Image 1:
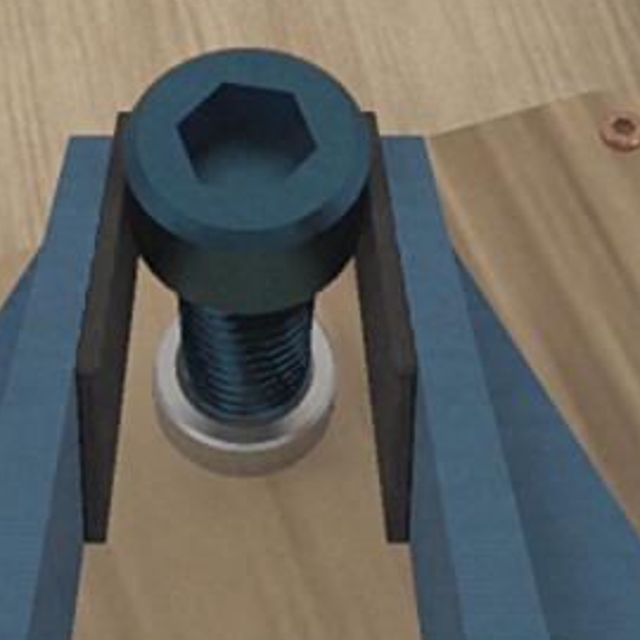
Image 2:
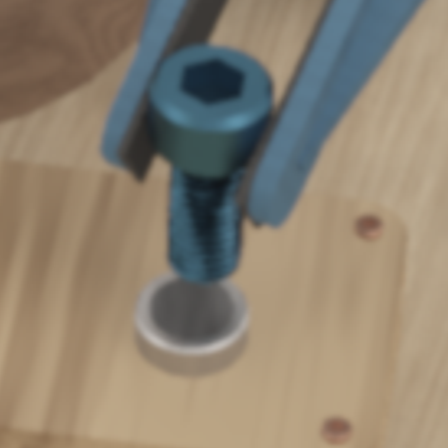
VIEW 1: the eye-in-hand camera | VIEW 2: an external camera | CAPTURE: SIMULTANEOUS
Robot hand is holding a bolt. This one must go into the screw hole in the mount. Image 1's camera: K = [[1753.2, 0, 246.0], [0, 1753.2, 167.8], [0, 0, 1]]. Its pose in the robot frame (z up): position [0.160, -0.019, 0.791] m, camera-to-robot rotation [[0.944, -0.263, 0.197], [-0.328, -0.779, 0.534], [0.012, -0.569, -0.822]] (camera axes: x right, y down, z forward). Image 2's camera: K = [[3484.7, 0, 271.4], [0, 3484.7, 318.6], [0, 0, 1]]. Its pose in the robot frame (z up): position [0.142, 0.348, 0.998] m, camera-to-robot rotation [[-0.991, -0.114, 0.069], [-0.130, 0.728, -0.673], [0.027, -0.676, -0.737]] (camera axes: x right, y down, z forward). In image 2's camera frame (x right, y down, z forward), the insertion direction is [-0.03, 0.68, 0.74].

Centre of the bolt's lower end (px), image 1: [246, 365]
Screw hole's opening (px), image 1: [244, 364]
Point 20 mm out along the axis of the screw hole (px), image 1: [248, 230]
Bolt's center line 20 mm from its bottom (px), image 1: [246, 229]
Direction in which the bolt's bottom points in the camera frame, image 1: [0.00, 0.55, 0.84]
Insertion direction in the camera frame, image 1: [-0.01, 0.57, 0.82]
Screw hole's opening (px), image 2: [191, 308]
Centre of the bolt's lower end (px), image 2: [203, 258]
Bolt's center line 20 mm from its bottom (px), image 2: [209, 146]
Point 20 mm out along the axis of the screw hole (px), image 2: [193, 199]
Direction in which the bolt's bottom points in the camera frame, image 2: [-0.05, 0.69, 0.73]
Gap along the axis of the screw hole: 0.006 m
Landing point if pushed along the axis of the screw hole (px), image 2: [203, 291]
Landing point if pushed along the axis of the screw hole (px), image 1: [245, 402]
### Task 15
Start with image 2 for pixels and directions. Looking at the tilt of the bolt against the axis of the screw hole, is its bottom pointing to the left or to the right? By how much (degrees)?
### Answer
1.3 degrees left
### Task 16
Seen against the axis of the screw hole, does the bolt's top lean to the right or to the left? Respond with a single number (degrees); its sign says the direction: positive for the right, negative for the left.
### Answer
1.3
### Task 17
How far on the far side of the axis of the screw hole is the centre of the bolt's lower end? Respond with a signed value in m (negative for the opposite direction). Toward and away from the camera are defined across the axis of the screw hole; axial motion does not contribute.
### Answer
0.003
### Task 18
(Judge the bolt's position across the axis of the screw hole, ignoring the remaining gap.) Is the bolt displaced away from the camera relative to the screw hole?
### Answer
Yes
